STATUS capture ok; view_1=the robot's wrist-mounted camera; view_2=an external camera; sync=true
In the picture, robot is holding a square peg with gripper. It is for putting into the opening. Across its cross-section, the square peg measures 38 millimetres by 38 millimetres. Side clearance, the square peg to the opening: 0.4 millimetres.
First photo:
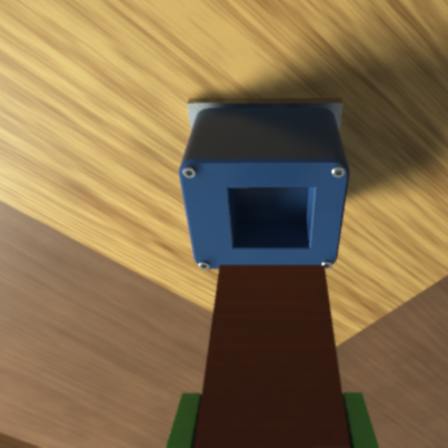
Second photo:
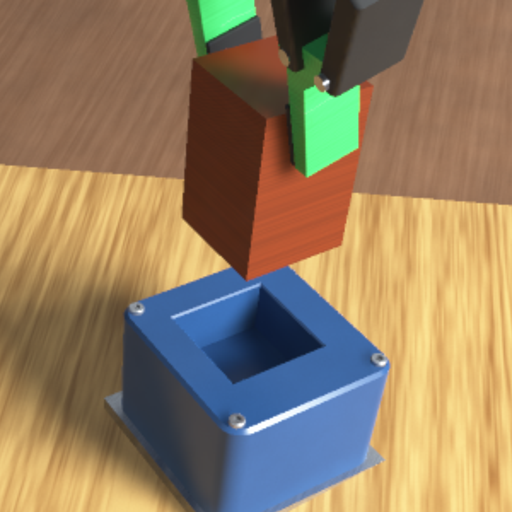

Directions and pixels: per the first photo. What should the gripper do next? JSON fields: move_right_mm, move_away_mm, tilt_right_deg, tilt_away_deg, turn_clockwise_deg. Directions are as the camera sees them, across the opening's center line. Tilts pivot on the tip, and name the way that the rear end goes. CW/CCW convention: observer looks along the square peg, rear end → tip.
{"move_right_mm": -0.1, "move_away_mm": 0.0, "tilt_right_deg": 0, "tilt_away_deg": 0, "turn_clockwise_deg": 0}
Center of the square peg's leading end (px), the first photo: x=272, y=297
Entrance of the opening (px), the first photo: x=271, y=220
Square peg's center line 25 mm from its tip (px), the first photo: x=272, y=359
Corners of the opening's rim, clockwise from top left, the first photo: x=228, y=188, x=314, y=188, x=309, y=248, x=233, y=248
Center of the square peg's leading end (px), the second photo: x=260, y=231
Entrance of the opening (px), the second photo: x=247, y=331
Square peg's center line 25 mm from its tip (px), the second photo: x=269, y=167
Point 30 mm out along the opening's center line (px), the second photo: x=256, y=265
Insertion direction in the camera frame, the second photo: [-0.03, 0.70, 0.72]
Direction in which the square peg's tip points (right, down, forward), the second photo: [-0.03, 0.69, 0.72]
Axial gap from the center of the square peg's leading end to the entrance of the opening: 44.0 mm
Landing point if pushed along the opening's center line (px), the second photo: x=247, y=331
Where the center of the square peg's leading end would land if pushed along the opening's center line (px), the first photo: x=271, y=220
